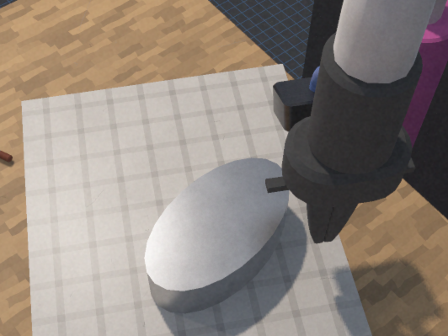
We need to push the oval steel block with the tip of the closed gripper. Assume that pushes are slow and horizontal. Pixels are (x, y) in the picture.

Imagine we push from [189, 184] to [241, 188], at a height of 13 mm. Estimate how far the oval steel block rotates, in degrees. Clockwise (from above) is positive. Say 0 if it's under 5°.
13

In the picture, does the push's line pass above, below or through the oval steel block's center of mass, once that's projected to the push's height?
Above it

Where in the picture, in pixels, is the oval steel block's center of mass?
[219, 233]
